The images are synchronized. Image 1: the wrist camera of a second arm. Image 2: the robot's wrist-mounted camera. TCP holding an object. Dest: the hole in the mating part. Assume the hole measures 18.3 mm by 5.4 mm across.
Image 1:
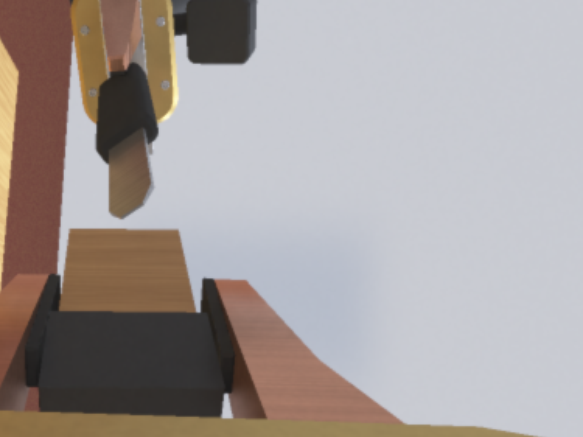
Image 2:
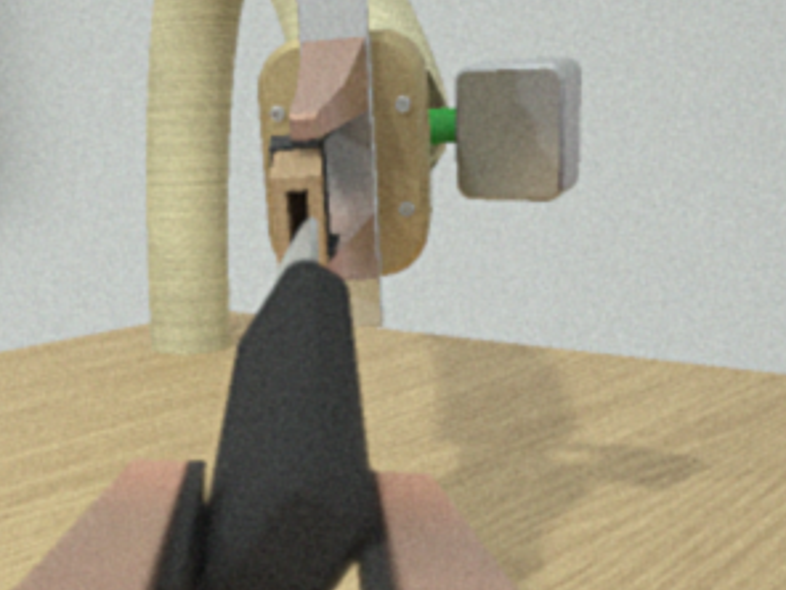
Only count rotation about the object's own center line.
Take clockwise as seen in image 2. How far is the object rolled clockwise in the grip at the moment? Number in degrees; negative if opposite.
29
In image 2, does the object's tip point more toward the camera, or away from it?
away
